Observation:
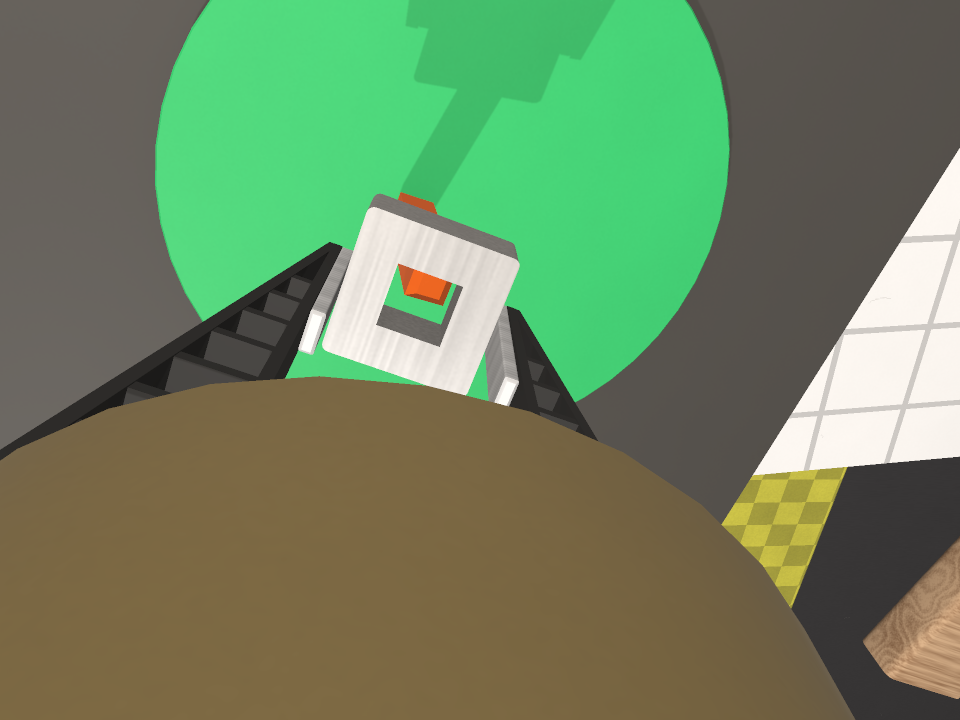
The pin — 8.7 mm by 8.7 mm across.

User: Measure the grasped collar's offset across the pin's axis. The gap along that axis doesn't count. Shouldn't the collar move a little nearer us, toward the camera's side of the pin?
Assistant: No

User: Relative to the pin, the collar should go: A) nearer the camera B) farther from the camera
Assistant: B

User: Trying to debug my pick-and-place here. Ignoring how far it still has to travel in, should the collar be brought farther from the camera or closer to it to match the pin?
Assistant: Farther

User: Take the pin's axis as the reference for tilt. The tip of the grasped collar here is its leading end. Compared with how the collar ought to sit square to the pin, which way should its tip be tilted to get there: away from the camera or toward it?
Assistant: Toward it

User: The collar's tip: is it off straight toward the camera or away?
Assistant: Away, by 10°.

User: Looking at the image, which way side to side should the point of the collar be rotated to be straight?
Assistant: Left

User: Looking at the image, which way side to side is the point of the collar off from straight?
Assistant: Right

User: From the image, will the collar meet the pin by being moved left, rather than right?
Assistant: No
